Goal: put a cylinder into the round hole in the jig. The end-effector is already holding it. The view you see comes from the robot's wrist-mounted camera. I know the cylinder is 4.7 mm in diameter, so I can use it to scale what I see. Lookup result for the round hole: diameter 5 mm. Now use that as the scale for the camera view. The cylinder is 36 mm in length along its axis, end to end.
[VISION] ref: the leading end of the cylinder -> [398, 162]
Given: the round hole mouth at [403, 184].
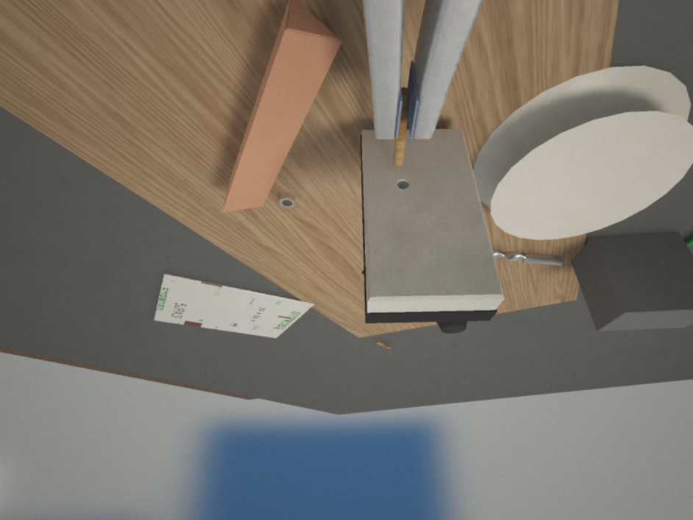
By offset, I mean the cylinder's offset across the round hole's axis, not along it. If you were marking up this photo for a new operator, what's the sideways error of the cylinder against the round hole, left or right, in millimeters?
Left, 3.4 mm
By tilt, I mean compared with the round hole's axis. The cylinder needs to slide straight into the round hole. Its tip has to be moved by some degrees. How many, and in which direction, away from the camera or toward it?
2 degrees, toward the camera.
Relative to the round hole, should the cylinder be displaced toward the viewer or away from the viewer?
Toward the viewer
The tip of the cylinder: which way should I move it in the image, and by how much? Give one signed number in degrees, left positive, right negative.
2°
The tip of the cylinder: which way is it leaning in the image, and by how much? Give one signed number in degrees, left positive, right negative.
-2°
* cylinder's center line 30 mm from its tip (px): [402, 106]
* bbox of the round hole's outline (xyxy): [397, 180, 408, 188]
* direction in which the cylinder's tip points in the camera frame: [0.03, 0.49, 0.87]
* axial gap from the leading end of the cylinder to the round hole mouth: 0.16 cm
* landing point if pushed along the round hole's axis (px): [398, 165]
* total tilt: 2°
